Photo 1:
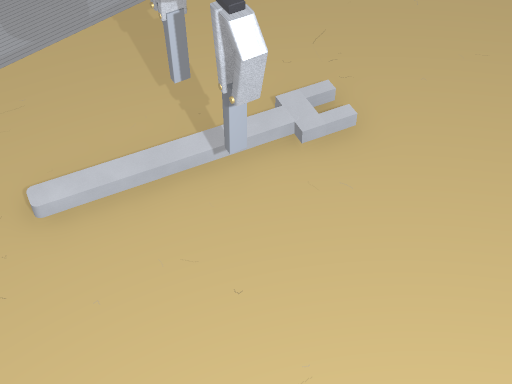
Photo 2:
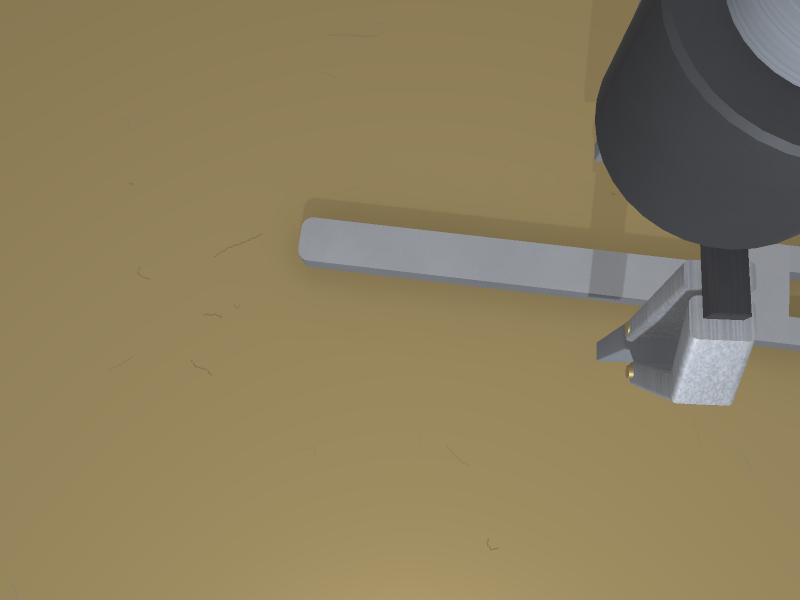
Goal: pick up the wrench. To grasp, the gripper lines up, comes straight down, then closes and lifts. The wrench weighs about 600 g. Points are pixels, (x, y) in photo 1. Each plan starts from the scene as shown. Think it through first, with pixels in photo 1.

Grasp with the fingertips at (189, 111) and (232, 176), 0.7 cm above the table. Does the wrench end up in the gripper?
Way in: clear.
The fingers overlap it by 0.6 cm from their tips.
Width at the pads: 2.1 cm
Once gripped, the pads press on it head-on.
Weight: about 600 g
Center of mass: (210, 144), 0.1 cm horizontally from the middle of where it's gripped
The pads can hold that.
Answer: Yes.

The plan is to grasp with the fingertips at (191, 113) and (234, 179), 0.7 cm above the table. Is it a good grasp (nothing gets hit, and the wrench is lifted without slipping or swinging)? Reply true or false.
Way in: clear.
The fingers overlap it by 0.6 cm from their tips.
Width at the pads: 2.1 cm
Once gripped, the pads press on it head-on.
Weight: about 600 g
Center of mass: (210, 144), 0.1 cm horizontally from the middle of where it's gripped
The pads can hold that.
Answer: true

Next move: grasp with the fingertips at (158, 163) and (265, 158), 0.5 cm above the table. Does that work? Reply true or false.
Way in: a finger hits the wrench at (156, 163).
Answer: false
